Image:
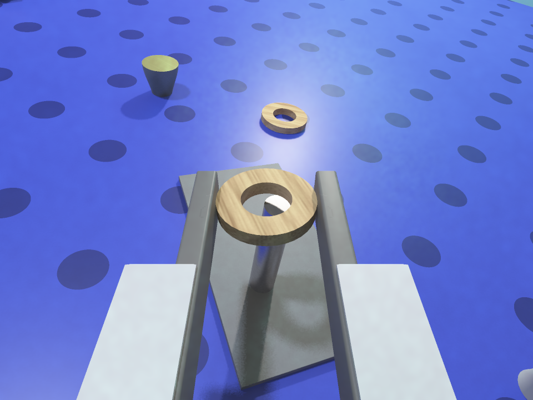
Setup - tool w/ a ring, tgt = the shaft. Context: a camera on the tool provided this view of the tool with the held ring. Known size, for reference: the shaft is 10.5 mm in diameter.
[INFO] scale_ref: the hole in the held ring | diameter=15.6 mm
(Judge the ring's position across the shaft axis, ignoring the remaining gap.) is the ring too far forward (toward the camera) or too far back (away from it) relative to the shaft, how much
too far forward, 7.5 mm
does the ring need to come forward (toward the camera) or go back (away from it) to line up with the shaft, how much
back, 7.5 mm
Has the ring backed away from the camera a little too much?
No
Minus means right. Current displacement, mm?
3.9 mm
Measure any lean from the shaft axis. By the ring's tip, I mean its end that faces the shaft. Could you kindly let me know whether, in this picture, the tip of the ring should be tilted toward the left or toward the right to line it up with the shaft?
The tip should be tilted toward the left.
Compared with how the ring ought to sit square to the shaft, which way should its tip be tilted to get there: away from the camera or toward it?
Away from the camera
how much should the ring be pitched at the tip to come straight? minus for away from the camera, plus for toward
-2°
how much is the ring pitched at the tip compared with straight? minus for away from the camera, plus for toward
+2°
